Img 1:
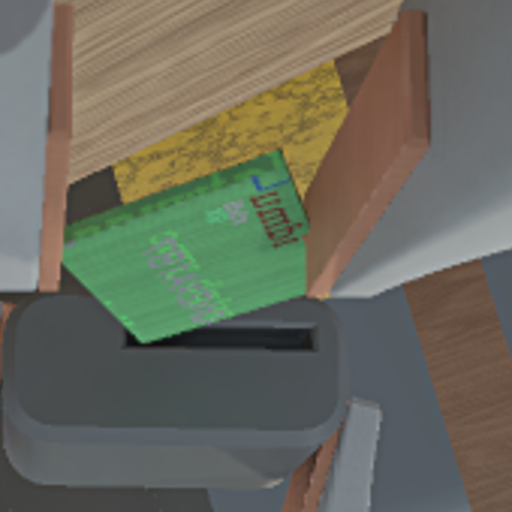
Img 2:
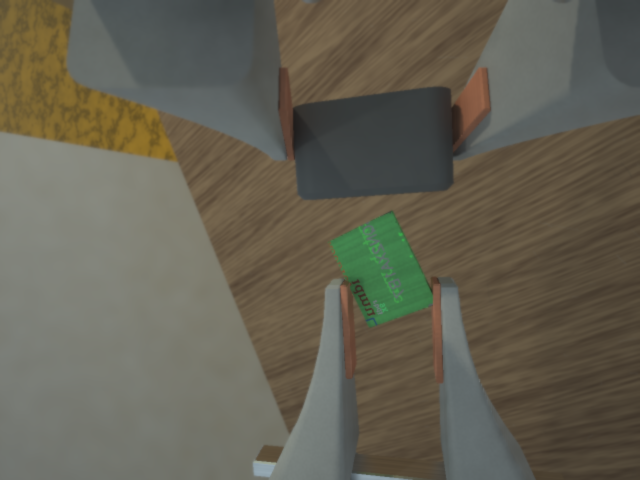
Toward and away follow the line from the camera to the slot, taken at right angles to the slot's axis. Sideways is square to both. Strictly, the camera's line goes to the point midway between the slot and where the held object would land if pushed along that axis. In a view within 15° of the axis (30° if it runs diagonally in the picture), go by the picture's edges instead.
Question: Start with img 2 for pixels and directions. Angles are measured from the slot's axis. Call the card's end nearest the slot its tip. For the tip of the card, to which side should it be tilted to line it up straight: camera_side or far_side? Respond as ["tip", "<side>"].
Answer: ["tip", "camera_side"]
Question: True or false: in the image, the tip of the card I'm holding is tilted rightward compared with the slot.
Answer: False
